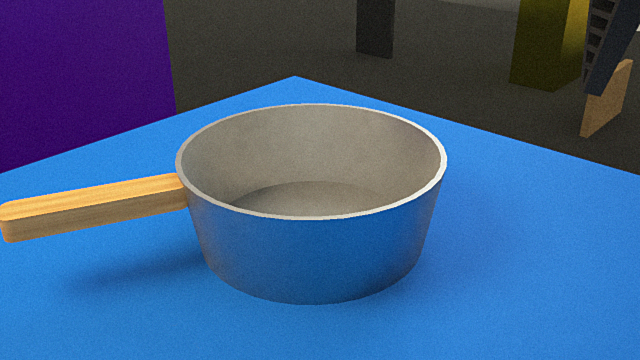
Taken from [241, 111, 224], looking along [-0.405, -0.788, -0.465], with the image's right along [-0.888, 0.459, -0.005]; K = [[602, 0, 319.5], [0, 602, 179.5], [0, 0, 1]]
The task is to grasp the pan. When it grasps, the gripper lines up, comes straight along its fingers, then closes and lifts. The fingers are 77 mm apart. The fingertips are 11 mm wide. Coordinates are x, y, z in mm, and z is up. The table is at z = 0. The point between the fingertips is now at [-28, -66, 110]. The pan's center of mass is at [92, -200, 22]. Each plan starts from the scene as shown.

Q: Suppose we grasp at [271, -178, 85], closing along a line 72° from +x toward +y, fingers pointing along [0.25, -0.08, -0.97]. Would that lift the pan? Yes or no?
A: No

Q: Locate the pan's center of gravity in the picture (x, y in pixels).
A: [305, 207]

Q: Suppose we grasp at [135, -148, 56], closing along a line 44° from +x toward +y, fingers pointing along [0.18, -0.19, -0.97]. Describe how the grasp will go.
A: It swings in the fingers, since they grip too far from its center of mass.
